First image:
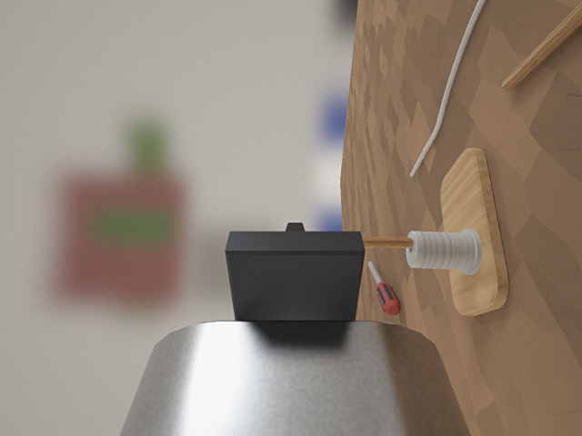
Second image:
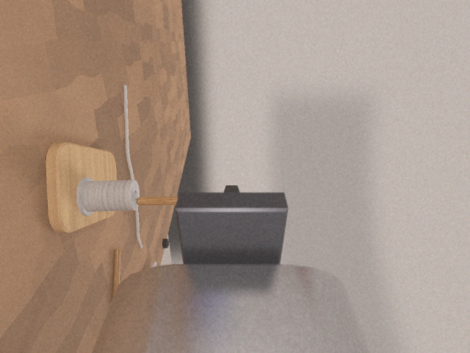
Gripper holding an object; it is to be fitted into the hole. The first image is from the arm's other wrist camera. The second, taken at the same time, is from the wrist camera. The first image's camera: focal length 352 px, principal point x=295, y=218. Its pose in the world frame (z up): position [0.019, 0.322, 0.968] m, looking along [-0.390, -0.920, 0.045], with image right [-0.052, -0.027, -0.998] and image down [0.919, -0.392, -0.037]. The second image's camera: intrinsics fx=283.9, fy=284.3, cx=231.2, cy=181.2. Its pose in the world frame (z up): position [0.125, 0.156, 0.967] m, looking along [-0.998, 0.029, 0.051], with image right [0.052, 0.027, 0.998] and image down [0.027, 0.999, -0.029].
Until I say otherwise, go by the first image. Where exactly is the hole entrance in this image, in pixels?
x=410, y=249

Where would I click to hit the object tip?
x=412, y=242

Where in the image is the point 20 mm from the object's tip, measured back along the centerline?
x=367, y=242

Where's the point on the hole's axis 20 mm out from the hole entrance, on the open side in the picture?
x=366, y=247

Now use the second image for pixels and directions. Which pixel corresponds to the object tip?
x=137, y=201

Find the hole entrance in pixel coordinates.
x=135, y=195

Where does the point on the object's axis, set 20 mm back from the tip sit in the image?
x=173, y=200

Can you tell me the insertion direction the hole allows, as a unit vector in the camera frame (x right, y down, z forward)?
[-1.00, 0.03, -0.05]

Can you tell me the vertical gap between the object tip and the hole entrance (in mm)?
0.2 mm

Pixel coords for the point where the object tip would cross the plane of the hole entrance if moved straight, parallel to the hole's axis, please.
x=136, y=201

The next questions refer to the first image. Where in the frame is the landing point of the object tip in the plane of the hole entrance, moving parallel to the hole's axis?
x=412, y=242

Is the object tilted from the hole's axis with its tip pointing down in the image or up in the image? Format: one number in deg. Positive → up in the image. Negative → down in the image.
1

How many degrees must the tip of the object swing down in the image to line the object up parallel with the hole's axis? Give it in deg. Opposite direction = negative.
1

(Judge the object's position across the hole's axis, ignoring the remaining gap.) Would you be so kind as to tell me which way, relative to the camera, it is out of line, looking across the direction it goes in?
Toward the camera

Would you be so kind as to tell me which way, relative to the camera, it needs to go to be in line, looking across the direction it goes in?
Away from the camera

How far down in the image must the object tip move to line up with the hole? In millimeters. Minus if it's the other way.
2.9

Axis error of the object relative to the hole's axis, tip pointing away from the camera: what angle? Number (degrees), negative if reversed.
2

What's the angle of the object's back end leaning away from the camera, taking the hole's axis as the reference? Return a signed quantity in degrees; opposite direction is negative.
-2

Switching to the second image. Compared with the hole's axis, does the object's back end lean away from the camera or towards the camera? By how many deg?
towards, 2°
